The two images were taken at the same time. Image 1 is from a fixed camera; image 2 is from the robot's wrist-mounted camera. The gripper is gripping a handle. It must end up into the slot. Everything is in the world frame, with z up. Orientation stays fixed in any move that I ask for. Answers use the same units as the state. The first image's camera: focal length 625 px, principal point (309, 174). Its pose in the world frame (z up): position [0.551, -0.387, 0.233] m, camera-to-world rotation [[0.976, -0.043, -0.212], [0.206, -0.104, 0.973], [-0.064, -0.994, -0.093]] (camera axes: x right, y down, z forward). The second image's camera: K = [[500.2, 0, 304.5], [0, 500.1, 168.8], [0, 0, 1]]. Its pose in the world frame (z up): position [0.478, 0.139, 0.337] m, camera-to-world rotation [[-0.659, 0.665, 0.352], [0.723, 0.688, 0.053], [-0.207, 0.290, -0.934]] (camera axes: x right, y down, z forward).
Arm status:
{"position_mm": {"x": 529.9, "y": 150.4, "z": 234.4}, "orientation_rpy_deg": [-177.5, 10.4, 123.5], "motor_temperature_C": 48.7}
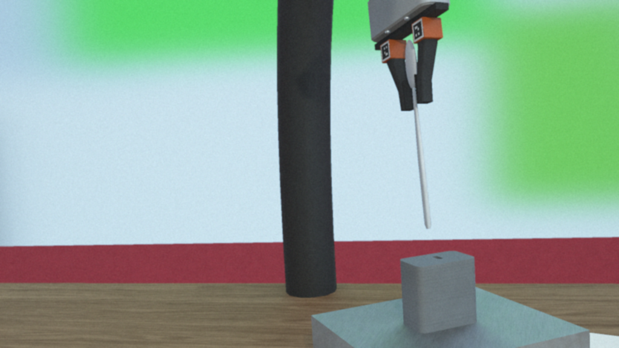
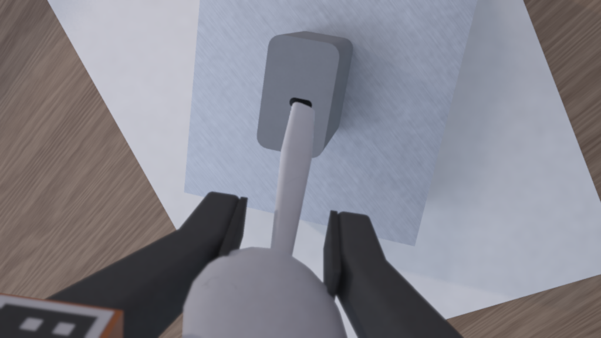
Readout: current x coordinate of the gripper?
529.9

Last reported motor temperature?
48.7 C
